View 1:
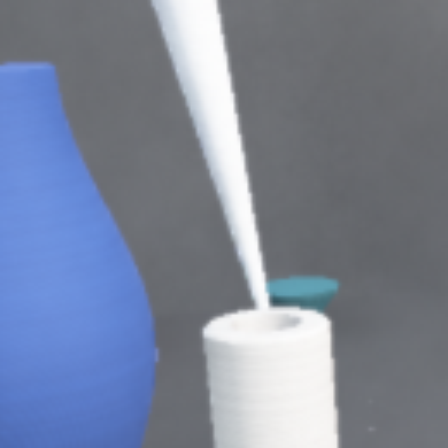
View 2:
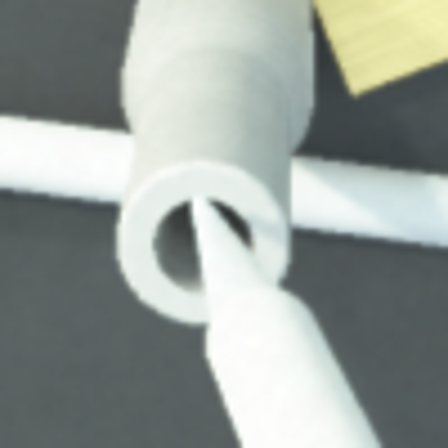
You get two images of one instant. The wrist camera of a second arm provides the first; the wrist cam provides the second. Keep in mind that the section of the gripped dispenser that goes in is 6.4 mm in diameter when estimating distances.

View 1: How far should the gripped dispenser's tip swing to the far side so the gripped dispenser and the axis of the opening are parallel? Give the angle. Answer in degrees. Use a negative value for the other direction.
-2

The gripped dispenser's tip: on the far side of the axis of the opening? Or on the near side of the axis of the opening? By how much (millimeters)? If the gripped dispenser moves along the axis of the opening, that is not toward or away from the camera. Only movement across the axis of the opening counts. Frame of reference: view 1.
5 mm to the near side

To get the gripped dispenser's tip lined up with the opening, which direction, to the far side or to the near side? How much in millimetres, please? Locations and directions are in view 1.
5 mm to the far side

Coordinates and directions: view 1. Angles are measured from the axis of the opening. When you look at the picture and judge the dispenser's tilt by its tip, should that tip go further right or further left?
The tip should go further left.
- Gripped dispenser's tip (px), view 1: [262, 307]
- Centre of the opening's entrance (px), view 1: [266, 322]
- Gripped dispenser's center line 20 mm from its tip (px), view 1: [216, 127]
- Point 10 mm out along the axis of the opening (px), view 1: [259, 236]
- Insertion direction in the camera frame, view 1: [0.04, 0.95, 0.32]
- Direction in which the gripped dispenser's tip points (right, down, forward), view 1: [0.19, 0.91, 0.37]
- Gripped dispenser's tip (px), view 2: [200, 203]
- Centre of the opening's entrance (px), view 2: [203, 246]
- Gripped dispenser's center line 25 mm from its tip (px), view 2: [242, 296]
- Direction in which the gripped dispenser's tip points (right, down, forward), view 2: [-0.22, -0.44, 0.87]
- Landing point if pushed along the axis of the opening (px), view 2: [201, 192]
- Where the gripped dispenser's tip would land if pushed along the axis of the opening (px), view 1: [265, 333]

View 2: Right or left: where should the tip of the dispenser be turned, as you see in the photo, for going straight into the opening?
right

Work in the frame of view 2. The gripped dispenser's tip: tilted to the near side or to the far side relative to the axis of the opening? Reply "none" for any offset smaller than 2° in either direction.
Far side
